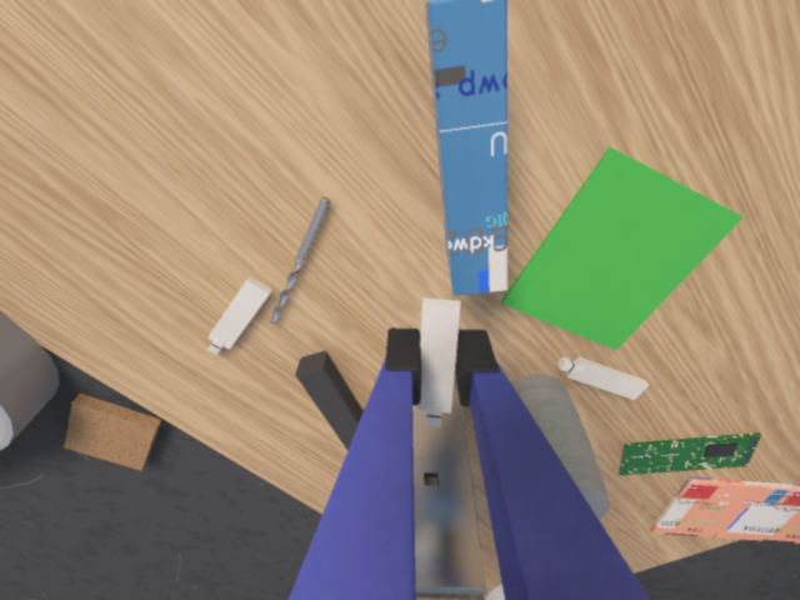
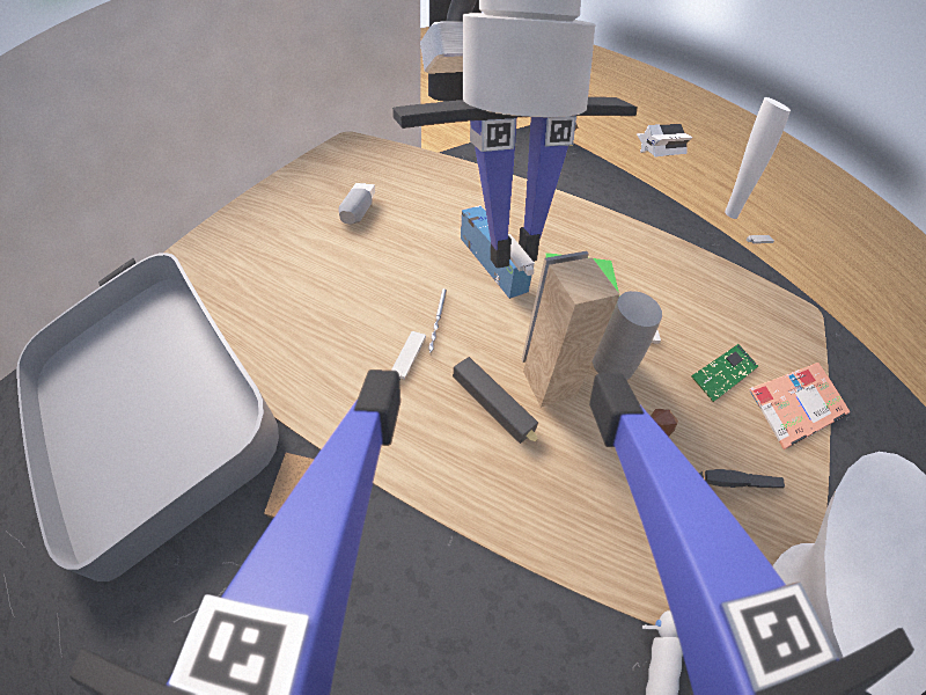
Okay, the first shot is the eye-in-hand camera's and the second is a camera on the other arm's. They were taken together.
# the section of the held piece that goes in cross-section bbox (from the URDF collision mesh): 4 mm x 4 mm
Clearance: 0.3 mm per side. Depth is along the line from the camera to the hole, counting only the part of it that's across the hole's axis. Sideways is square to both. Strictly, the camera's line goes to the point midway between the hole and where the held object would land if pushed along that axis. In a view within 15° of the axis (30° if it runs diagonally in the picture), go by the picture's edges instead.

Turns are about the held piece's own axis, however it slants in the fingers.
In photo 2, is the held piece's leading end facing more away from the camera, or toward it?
Toward
